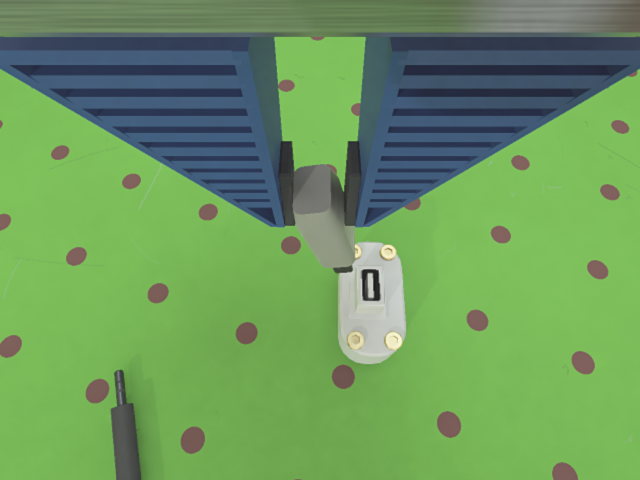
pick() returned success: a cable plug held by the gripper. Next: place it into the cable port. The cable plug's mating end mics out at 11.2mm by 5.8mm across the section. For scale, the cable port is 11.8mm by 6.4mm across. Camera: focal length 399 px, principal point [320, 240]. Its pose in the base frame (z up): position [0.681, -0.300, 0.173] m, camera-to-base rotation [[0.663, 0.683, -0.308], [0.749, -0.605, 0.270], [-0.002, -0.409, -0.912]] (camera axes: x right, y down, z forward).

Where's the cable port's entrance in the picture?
[370, 284]
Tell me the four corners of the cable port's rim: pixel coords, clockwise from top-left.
[361, 269], [379, 269], [380, 301], [362, 300]
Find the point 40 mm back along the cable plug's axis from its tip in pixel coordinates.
[315, 196]
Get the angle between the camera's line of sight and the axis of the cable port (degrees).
19°
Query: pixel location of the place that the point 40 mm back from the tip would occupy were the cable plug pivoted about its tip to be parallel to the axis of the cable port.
[352, 191]
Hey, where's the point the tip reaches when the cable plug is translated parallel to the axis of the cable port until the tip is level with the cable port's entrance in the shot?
[340, 275]
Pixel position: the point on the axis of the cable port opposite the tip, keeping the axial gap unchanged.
[377, 267]
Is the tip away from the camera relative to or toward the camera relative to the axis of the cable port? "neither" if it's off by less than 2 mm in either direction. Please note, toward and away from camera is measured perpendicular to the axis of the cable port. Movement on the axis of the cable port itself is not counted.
neither
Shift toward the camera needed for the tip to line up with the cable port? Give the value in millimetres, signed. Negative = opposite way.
0.7
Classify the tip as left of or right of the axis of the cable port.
Left
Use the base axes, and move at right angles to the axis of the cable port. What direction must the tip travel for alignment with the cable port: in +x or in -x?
+x
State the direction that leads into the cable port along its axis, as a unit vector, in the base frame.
[0.00, 0.00, -1.00]
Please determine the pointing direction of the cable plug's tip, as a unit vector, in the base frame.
[0.12, 0.17, -0.98]
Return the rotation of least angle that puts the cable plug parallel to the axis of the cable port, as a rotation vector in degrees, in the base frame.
[-10, 7, 0]
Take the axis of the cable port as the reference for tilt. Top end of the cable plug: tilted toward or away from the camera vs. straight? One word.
toward
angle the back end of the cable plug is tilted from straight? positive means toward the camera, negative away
+4°
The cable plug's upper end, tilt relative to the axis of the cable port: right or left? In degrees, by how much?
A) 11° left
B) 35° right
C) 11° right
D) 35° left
A
